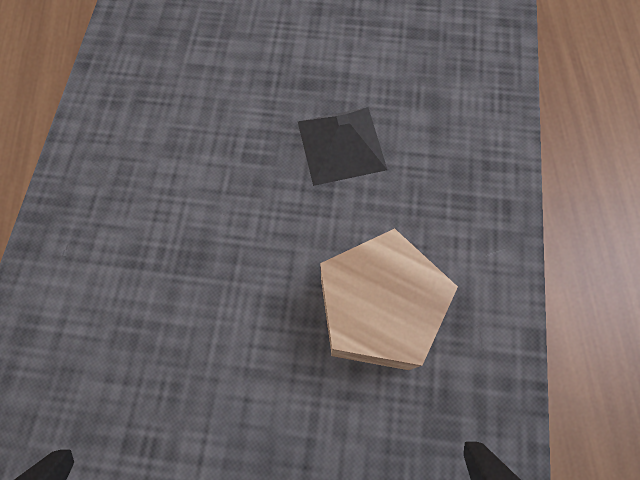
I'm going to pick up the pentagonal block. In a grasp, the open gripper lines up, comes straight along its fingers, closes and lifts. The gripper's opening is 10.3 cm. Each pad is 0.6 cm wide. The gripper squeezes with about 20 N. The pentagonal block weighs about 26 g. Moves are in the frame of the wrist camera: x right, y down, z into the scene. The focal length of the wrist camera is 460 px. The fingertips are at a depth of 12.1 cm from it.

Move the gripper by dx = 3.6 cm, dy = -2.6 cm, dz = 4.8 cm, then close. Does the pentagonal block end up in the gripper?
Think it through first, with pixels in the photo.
Open fingertips: (240, 324) and (521, 318)
Their height above the table: 1.7 cm
Way in: clear.
The fingers overlap it by 1.6 cm from their tips.
Width at the pads: 4.0 cm
Once gripped, the pads press on it about 20° from head-on.
Weight: about 26 g
Center of mass: (381, 304)
The pads can hold that.
Answer: Yes

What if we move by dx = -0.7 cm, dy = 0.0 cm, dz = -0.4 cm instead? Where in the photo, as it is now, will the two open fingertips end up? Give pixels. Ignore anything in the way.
(36, 464) and (441, 456)

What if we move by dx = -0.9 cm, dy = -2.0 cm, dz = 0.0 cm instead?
(38, 379) and (429, 371)
